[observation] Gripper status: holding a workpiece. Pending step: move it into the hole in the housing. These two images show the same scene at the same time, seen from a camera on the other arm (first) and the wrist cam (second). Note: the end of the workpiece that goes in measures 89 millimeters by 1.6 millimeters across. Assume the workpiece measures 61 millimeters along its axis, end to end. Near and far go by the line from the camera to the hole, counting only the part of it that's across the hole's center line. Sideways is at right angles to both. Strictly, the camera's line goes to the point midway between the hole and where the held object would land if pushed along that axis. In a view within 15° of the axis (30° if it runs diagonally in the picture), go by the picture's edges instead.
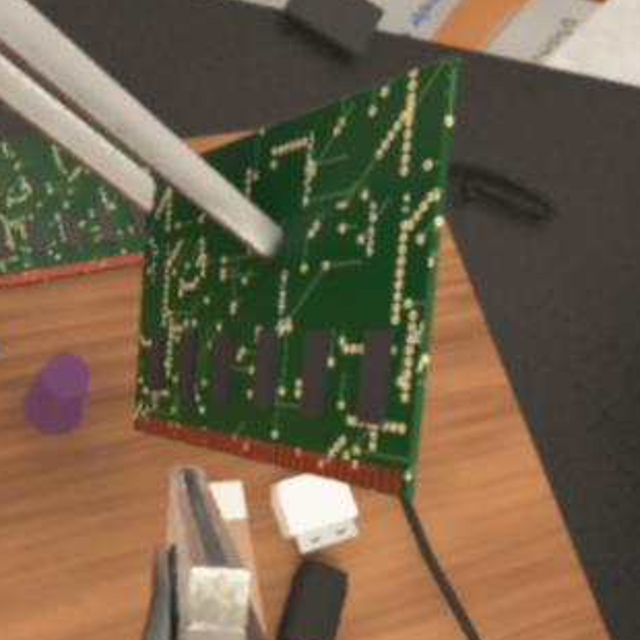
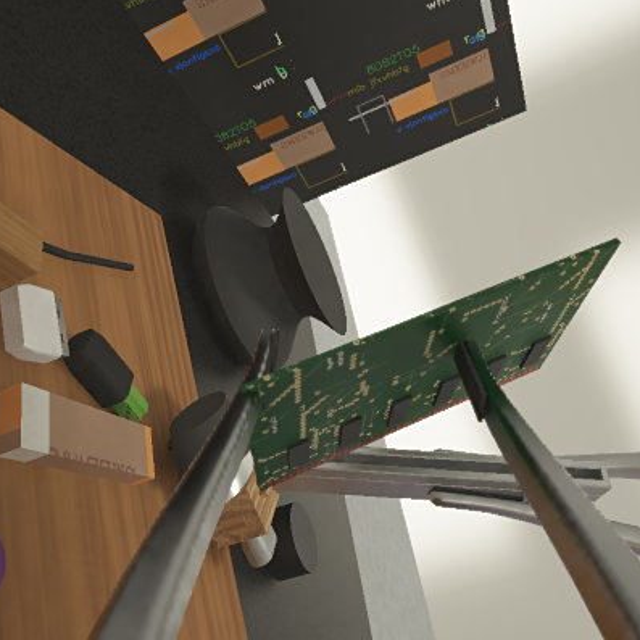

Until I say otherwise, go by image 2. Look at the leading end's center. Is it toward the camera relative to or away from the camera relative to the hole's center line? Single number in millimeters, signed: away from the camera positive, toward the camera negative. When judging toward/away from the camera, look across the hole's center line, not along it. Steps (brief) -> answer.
Image 2: leading end at (406, 424), hole at (437, 463)
Image 1: leading end at (237, 456), hole at (197, 500)
Let g be the gap along the axis, d the offset away from image 2's camera, and s the offset to the right in image 2
s ≈ -11.6 mm
In image 2 it looks 5.1 mm out along the axis: 0.37 g + 0.93 d + 0.08 s = 5.1
In image 1 it looks 9.1 mm out along the axis: 0.98 g - 0.06 d - 0.17 s = 9.1
Solving: g = 7.5 mm, d = 3.5 mm
=> 3.5

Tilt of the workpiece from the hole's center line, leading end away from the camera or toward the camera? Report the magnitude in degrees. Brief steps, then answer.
If it were straight, the workpiece would be seen about 23° from end-on
It's seen about 24° from end-on
Its tail end leans 24 - 23 = 1° away from the camera, so its leading end points toward the camera
=> Toward, 1 degree

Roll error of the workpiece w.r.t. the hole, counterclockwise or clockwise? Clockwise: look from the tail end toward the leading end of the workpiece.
Counterclockwise

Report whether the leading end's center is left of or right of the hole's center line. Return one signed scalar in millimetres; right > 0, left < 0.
-11.6

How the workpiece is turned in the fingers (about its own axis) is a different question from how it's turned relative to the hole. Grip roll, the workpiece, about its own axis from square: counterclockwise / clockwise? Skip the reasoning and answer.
Counterclockwise

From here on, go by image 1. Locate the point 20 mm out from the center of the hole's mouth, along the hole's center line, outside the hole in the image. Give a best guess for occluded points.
(204, 391)

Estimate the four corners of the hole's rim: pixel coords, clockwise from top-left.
(180, 466), (192, 467), (228, 563), (207, 562)

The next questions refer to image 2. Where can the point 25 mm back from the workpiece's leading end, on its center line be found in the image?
(419, 385)

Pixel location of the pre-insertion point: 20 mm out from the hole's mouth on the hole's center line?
(450, 437)

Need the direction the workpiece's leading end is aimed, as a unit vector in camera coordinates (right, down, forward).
[0.01, 0.61, 0.79]

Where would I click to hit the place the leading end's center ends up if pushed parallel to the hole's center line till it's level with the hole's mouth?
(403, 434)

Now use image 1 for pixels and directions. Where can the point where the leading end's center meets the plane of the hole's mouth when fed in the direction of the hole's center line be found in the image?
(235, 494)
